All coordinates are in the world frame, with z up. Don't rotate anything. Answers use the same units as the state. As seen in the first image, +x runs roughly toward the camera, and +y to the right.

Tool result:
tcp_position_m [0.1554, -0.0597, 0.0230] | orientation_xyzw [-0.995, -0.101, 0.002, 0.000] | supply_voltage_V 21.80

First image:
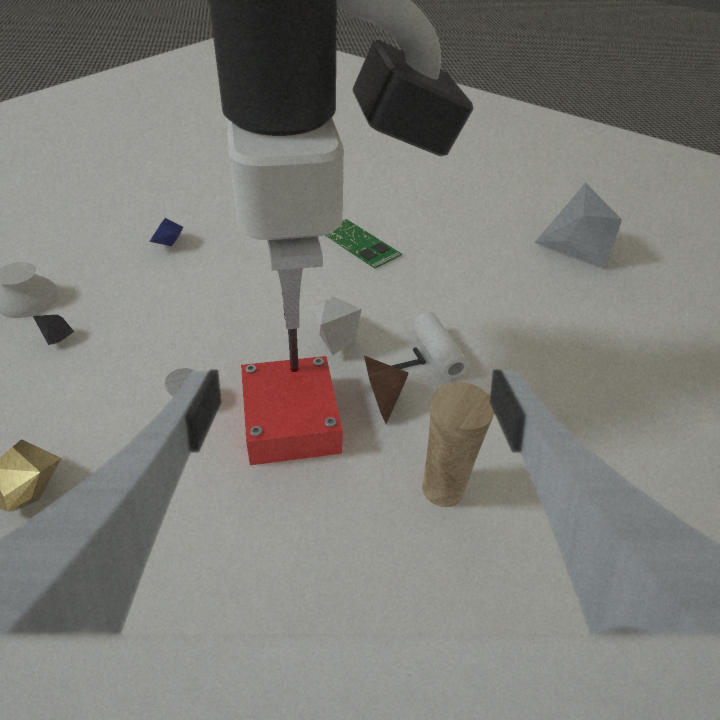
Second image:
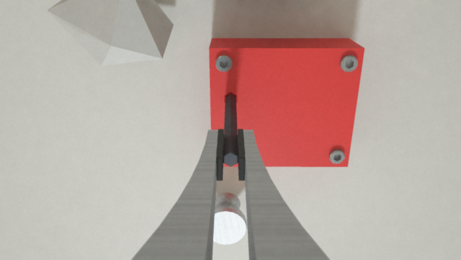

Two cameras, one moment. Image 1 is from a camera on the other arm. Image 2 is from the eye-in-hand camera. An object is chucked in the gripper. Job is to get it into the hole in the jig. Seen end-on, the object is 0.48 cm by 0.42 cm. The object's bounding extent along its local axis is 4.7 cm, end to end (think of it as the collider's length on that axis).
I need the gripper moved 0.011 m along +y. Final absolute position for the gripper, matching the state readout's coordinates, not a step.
[0.1554, -0.0487, 0.0230]
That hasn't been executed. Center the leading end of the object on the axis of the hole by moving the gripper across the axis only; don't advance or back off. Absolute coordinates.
[0.1554, -0.0596, 0.0230]
